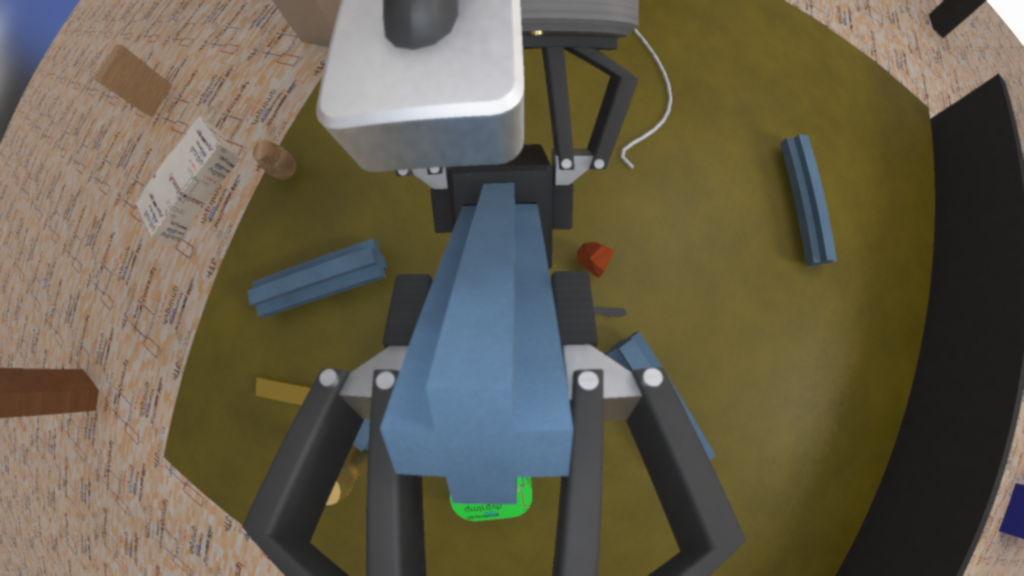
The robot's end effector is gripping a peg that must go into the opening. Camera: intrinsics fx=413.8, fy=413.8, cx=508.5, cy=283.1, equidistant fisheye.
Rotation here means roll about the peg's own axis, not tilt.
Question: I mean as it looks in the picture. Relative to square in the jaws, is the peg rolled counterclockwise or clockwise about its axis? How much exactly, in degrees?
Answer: 0°
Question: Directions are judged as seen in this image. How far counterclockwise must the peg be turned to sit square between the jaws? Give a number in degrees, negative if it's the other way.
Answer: 0
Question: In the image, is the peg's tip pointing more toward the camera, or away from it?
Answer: Away
